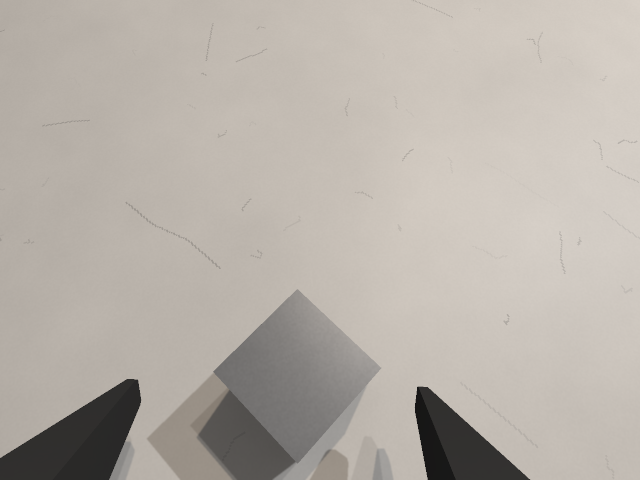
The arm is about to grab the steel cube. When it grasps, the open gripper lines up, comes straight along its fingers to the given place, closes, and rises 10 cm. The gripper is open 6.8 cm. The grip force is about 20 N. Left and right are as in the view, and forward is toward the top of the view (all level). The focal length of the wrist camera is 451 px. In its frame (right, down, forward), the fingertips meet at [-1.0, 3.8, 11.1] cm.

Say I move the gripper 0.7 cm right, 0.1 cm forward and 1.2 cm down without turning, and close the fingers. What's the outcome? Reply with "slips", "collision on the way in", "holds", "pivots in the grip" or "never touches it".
slips
